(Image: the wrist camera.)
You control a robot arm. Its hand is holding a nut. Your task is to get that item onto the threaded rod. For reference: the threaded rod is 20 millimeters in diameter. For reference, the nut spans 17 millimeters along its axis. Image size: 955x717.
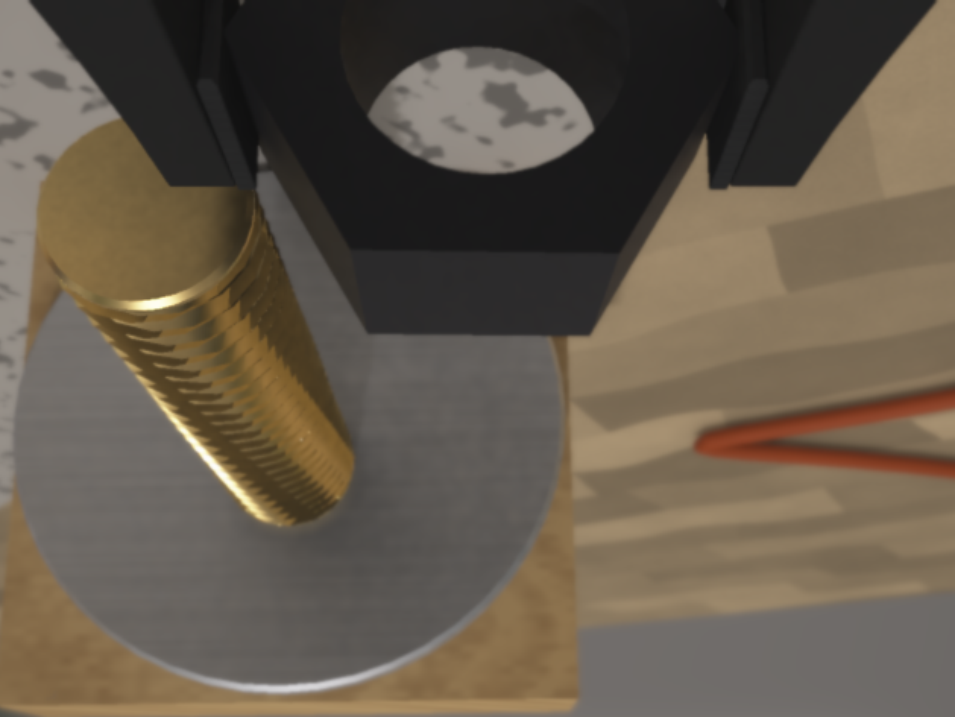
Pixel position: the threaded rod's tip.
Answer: [143, 206]
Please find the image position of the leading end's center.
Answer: [479, 157]
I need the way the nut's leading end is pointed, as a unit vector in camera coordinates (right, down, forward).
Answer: [-0.03, 0.16, 0.99]
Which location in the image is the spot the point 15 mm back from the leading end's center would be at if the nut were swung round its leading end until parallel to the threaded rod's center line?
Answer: [476, 39]
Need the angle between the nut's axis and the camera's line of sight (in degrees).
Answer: 28°
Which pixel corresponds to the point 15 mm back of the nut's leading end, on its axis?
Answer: [484, 54]
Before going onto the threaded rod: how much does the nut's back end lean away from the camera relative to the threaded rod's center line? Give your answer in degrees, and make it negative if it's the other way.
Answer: -5
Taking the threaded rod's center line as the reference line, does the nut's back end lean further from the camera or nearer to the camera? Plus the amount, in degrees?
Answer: nearer, 5°
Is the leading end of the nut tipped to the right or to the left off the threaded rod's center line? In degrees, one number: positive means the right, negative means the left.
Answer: -1
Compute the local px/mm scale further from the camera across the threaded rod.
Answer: 10.2
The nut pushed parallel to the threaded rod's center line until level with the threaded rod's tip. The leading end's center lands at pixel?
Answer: [479, 174]
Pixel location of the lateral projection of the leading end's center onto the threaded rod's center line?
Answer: [134, 190]
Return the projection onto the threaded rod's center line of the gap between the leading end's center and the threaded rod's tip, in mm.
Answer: 3 mm
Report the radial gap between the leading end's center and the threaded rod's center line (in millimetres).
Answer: 30 mm
